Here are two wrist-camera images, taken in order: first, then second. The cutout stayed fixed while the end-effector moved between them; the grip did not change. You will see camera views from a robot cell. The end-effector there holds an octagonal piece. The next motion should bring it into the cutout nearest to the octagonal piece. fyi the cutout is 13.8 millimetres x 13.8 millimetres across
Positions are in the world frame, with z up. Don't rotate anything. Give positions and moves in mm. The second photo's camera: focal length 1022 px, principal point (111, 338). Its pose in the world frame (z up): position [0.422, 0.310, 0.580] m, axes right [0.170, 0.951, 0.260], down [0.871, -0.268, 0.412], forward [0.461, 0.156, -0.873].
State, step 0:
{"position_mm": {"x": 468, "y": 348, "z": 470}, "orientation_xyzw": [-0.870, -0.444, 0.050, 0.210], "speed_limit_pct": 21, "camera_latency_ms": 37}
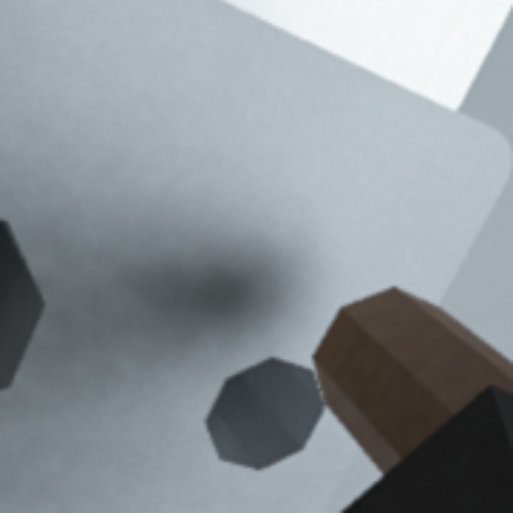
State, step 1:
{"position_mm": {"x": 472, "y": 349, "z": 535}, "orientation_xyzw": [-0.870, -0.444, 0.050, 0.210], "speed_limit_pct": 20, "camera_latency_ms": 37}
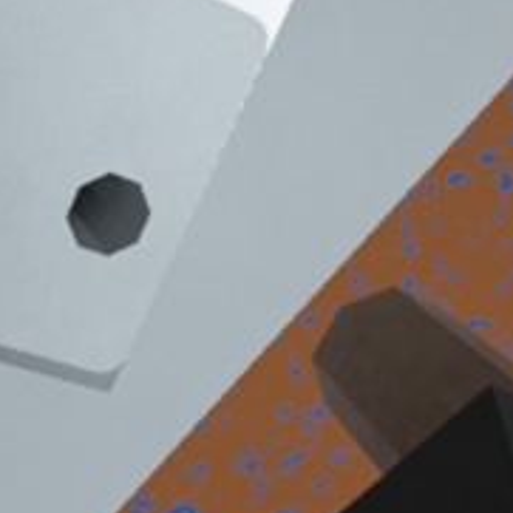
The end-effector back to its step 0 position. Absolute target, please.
{"x": 468, "y": 348, "z": 470}

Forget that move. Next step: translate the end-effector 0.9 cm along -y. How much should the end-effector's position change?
{"x": 0, "y": -9, "z": 0}
